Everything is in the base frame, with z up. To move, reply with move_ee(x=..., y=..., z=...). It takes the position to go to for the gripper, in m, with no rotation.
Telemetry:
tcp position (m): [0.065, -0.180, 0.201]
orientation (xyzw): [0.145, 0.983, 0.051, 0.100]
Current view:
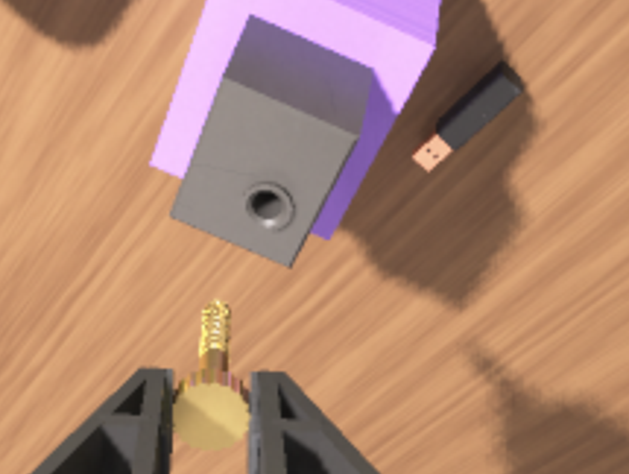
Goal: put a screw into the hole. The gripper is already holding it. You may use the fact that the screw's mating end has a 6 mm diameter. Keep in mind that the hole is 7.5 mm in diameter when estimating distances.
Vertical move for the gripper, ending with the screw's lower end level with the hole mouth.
move_ee(x=0.065, y=-0.180, z=0.165)

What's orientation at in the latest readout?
[0.145, 0.983, 0.051, 0.100]
